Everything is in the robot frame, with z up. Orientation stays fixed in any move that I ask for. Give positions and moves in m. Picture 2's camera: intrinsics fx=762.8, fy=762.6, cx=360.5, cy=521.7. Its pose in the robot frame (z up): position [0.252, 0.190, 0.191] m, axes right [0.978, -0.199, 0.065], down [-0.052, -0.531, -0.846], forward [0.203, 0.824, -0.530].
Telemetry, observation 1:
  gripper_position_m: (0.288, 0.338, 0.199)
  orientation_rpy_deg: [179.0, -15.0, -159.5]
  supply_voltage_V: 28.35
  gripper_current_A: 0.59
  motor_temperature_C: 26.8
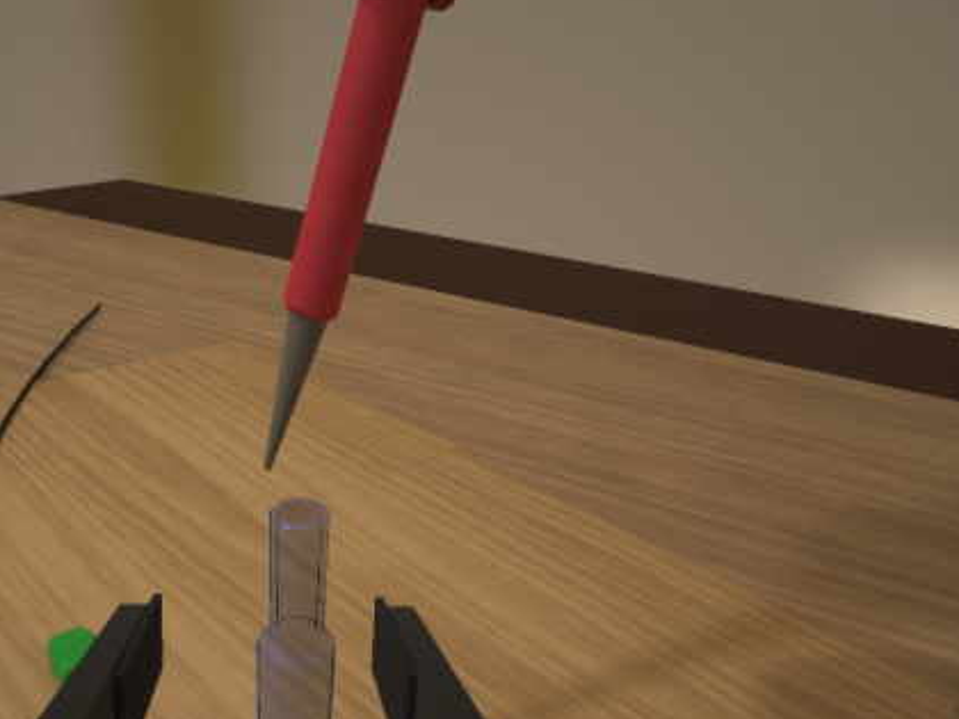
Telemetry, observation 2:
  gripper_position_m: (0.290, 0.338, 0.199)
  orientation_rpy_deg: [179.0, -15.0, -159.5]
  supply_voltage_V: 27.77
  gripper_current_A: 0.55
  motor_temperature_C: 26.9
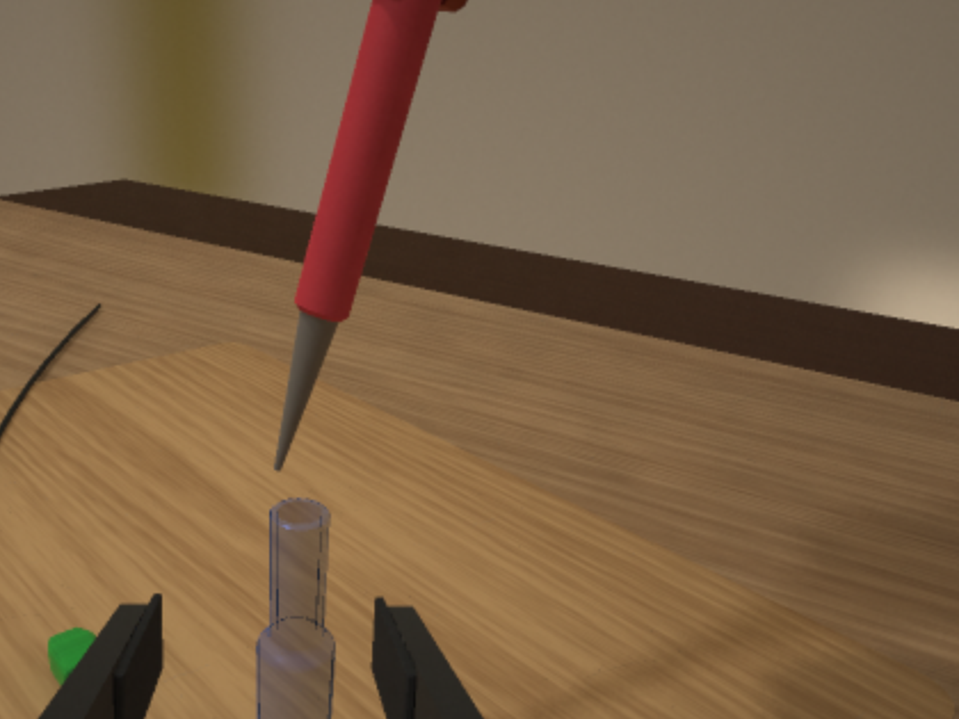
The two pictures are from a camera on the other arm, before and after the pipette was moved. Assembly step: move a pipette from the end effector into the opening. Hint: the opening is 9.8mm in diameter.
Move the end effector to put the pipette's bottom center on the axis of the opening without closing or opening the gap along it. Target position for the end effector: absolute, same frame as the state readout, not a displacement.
(0.295, 0.339, 0.199)
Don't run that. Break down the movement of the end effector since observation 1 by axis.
(0.002, 0.000, 0.000)
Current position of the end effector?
(0.290, 0.338, 0.199)
